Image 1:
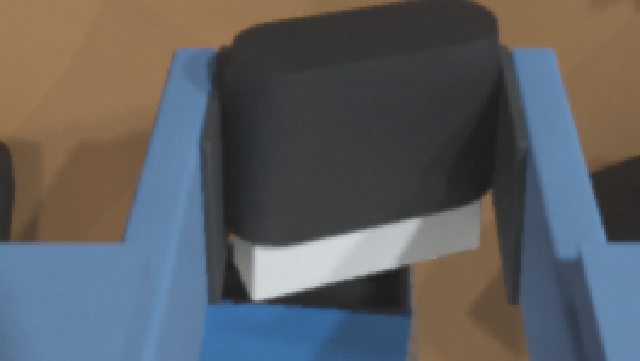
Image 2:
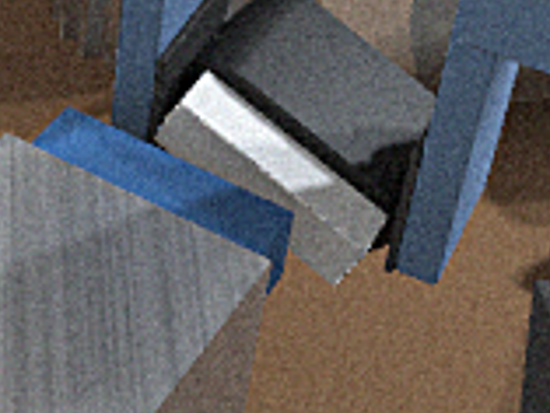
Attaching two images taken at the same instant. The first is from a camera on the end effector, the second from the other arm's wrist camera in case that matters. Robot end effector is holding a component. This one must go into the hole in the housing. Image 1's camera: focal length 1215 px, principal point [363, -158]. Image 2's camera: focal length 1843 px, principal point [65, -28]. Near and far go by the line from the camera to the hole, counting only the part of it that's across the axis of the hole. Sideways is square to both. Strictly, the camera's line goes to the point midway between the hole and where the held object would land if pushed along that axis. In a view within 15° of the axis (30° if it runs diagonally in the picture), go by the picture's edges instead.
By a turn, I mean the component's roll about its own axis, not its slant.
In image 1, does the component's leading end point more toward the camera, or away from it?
away
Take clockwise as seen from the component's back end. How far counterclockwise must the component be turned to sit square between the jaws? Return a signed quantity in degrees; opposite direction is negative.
-22
